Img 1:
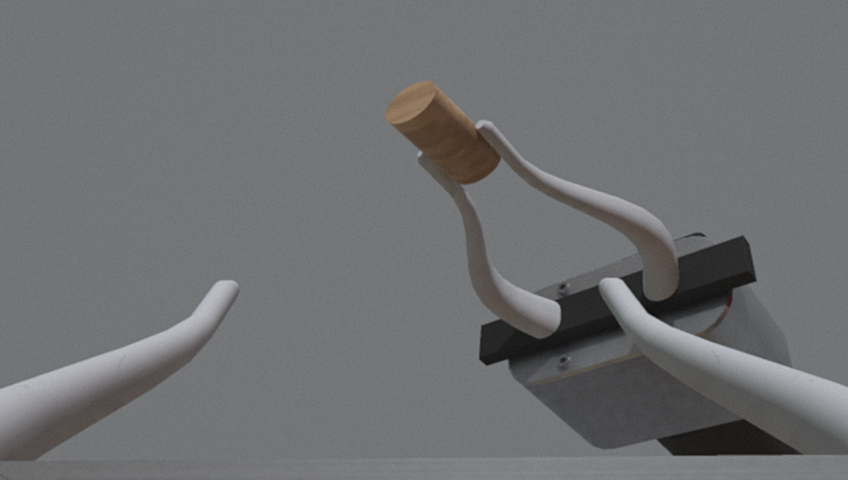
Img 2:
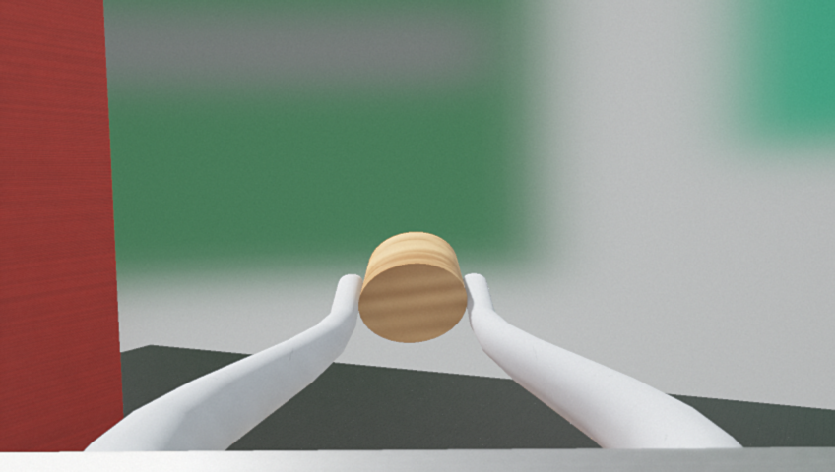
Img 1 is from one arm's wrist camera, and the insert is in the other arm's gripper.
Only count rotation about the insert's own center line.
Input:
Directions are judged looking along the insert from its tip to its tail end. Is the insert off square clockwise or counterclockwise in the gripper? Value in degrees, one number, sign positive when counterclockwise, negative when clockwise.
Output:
-6.7

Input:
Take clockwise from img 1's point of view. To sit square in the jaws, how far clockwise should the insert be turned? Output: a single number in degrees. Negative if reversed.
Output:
-6.7

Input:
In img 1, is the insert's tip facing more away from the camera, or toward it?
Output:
Toward

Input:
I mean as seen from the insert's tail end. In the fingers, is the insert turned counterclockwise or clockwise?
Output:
Counterclockwise
